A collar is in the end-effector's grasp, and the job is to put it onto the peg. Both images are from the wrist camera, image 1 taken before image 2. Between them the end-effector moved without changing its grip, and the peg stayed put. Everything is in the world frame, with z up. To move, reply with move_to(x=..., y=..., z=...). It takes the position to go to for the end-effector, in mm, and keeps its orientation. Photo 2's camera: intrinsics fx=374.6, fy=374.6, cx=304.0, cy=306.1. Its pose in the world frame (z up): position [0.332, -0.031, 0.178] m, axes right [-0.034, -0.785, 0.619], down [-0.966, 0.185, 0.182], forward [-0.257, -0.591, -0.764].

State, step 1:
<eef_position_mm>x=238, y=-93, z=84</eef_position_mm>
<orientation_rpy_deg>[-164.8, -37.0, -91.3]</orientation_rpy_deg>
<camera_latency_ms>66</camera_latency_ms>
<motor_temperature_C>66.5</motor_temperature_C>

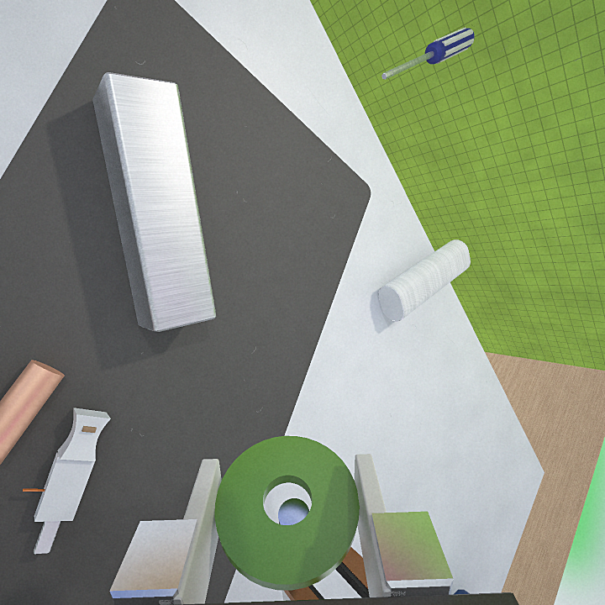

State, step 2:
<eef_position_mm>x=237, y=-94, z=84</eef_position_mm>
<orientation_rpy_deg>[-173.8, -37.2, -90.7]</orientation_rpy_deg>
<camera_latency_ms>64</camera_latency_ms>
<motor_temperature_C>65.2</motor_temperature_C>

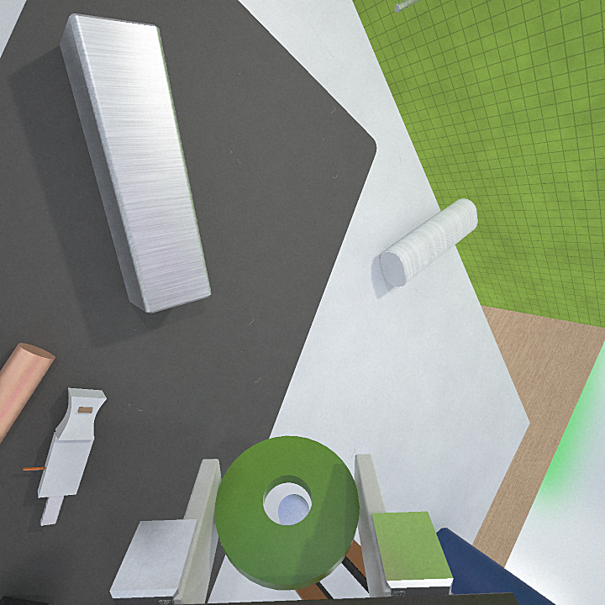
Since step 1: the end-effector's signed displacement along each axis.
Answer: x=-1, y=-1, z=0
